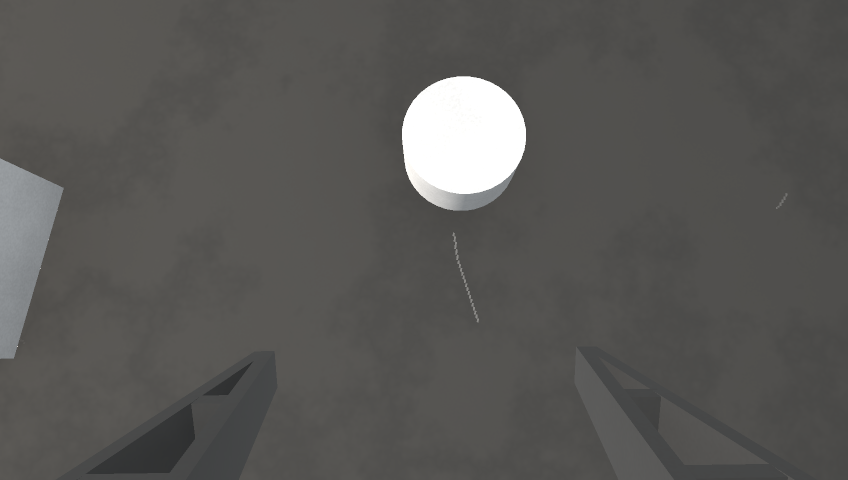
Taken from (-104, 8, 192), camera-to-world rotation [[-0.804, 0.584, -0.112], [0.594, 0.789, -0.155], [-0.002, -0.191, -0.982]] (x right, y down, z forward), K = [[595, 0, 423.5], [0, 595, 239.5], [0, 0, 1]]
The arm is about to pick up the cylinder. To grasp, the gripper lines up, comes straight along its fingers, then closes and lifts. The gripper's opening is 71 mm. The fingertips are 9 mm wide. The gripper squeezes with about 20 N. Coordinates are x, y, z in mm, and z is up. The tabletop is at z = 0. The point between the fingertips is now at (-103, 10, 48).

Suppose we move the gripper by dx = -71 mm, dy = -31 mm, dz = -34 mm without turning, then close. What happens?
A finger hits the cylinder on the way in.

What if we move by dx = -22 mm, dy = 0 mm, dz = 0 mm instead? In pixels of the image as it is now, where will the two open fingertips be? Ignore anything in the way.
(352, 313) and (646, 308)

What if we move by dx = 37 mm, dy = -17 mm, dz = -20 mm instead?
(144, 401) and (409, 397)
